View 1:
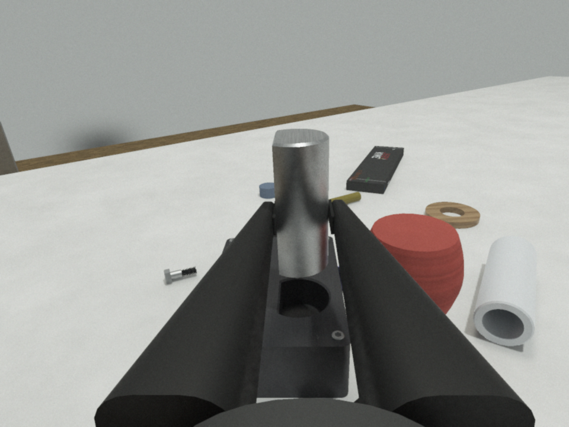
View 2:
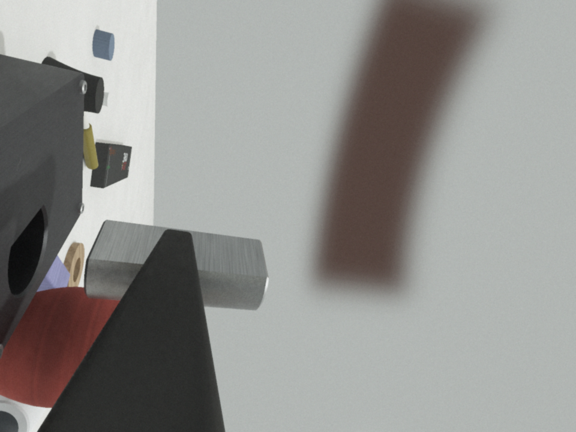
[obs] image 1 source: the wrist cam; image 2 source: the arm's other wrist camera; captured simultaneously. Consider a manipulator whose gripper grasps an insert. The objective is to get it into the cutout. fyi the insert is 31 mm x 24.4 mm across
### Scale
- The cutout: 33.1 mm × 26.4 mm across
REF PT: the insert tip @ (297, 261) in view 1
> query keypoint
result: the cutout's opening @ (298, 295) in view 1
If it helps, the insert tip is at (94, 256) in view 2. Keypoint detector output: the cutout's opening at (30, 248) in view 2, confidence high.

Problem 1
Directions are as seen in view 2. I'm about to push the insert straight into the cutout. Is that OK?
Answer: Yes. It's lined up and straight, so guide it straight in.
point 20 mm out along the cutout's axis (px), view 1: (297, 263)
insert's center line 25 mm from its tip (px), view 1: (296, 217)
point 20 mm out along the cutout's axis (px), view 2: (90, 255)
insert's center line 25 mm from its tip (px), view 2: (163, 263)
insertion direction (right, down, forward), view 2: [-0.95, -0.15, -0.29]
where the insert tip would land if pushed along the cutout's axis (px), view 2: (30, 249)
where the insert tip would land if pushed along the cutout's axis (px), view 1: (298, 295)
